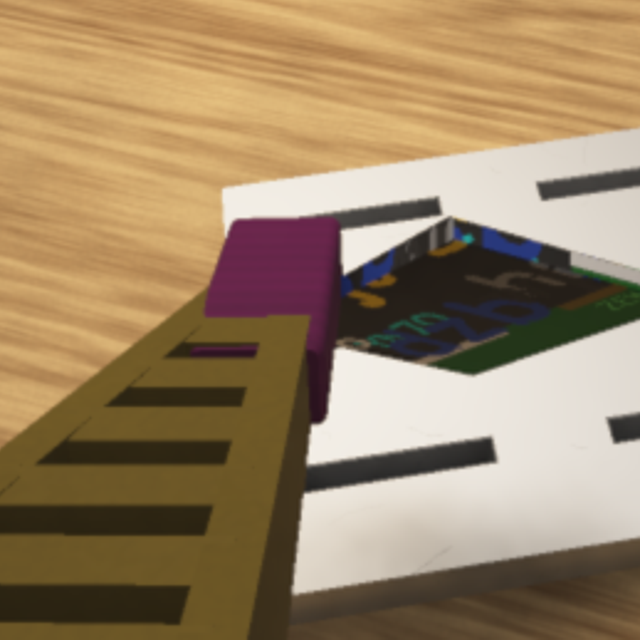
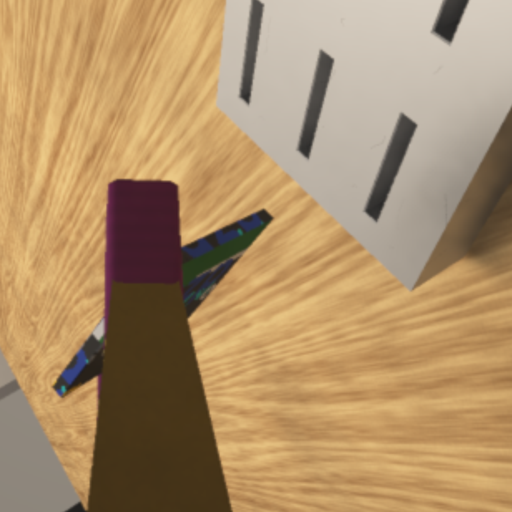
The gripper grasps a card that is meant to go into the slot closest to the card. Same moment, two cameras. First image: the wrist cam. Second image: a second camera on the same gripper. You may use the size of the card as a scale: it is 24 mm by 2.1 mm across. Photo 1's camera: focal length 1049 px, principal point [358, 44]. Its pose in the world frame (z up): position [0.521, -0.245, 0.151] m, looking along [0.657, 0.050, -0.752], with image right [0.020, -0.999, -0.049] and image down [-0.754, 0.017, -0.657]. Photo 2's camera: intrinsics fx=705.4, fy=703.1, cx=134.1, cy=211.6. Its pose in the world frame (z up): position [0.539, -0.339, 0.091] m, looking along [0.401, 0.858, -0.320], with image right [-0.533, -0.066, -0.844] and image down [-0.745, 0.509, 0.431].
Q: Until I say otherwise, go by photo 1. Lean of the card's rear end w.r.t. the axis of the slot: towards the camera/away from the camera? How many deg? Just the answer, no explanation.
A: 14° towards
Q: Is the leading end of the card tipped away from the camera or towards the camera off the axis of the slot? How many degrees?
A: 14° away
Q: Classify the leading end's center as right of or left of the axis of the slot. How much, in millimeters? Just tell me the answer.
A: 2 mm left
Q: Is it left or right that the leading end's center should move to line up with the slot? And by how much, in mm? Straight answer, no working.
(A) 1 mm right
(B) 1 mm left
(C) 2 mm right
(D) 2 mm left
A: C
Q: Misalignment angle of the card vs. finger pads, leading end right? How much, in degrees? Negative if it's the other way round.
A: -32
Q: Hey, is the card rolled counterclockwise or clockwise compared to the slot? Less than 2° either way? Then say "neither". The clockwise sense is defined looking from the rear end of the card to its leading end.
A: Clockwise
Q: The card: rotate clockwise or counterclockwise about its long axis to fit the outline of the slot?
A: Counterclockwise
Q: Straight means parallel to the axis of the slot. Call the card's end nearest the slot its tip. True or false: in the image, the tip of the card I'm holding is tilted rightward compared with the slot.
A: False
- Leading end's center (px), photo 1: [376, 346]
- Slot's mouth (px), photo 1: [398, 464]
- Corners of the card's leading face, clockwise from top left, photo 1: [274, 313], [471, 357], [471, 376], [272, 333]
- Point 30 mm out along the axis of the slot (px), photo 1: [392, 364]
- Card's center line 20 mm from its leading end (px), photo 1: [487, 298]
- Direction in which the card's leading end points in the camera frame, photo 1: [-0.49, 0.43, 0.76]
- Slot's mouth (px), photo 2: [387, 172]
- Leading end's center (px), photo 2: [224, 266]
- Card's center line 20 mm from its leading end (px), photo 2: [153, 306]
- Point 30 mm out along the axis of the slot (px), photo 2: [246, 252]
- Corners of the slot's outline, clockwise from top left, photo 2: [401, 113], [416, 125], [375, 223], [363, 212]
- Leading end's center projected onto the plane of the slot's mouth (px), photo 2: [383, 176]
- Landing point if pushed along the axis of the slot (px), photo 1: [386, 462]
